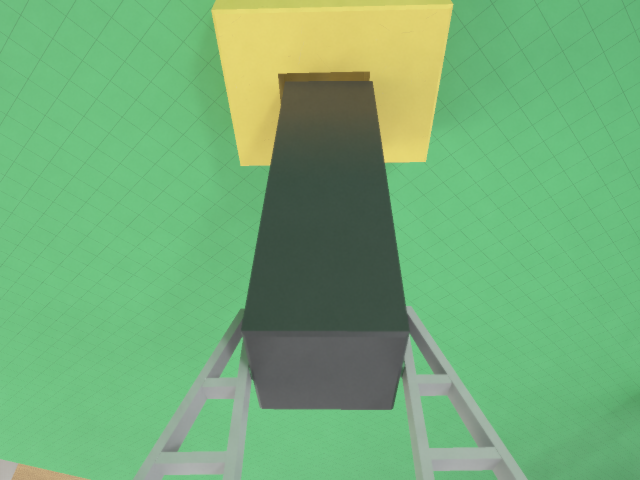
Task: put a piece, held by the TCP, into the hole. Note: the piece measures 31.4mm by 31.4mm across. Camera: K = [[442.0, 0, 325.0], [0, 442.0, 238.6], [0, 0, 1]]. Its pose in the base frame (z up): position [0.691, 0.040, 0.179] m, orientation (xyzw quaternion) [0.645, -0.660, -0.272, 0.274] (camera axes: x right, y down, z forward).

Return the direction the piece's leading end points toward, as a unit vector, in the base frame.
[-0.03, -0.02, -1.00]
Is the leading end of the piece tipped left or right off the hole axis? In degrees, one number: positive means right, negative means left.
1.3
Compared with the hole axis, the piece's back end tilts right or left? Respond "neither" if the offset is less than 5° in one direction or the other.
neither
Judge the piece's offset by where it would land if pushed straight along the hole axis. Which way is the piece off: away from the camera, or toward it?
away
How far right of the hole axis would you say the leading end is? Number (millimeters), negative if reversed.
1.5
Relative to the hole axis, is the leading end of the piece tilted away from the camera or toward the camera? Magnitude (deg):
1.5° away
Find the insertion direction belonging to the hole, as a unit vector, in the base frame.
[0.00, 0.00, -1.00]
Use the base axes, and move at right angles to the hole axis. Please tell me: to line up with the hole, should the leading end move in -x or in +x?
+x
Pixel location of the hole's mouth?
(324, 114)
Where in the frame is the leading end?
(328, 119)
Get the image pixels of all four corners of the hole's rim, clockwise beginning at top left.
(277, 73), (370, 71), (365, 149), (285, 151)
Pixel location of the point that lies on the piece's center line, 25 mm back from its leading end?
(328, 156)
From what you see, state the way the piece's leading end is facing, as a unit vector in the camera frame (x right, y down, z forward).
[0.01, -0.69, 0.72]
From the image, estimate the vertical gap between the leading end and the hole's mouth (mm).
2.4
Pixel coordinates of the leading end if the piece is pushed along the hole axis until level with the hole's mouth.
(328, 116)
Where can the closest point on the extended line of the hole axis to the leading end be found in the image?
(324, 117)
